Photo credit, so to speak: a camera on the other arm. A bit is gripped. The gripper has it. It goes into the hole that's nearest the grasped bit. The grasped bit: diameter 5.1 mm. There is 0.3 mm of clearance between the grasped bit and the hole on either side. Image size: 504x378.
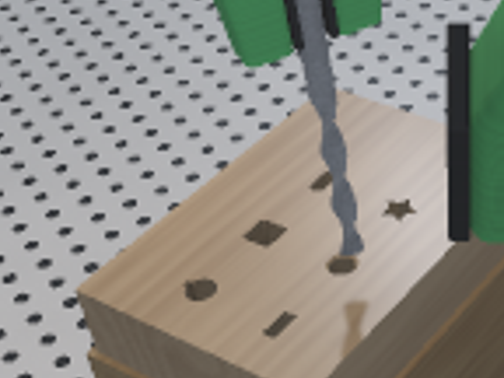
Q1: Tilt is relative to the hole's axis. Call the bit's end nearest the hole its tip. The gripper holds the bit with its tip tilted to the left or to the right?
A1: The tip is tilted to the right.
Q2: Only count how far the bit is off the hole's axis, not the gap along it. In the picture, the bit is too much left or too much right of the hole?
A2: Too much right
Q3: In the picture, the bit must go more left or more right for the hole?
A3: More left
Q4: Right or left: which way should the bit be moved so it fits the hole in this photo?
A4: left
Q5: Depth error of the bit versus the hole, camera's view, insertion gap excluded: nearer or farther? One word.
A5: nearer
